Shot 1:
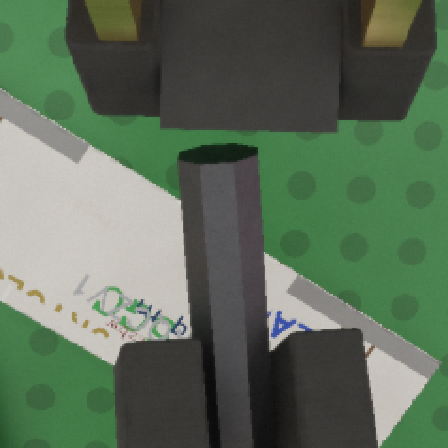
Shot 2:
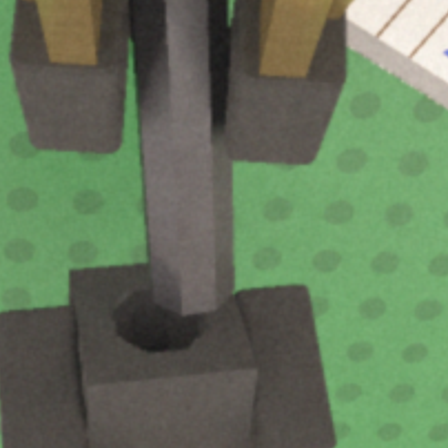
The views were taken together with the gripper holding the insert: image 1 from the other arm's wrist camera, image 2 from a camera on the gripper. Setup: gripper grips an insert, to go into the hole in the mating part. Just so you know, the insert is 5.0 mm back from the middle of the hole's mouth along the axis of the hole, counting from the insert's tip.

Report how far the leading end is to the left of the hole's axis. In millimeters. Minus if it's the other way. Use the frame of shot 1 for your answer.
4
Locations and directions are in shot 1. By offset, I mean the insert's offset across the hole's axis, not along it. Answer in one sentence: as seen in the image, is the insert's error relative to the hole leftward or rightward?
Its error is leftward.
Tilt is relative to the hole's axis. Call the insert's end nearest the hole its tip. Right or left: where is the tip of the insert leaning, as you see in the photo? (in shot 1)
left
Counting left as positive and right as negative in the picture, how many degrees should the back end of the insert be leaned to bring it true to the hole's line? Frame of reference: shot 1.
4.9°
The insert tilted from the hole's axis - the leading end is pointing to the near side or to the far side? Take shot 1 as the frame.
near side
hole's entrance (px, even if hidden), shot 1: (249, 116)
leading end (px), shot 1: (218, 153)
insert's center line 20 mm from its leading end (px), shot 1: (228, 296)
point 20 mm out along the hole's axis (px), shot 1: (245, 264)
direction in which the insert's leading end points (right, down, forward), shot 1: [-0.06, -0.97, -0.22]
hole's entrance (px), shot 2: (159, 316)
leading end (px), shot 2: (191, 285)
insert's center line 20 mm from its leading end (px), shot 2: (185, 156)
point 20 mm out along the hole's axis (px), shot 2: (166, 195)
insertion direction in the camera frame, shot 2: [-0.05, 0.80, 0.59]
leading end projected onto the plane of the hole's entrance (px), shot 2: (189, 314)
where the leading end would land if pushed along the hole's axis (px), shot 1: (218, 115)
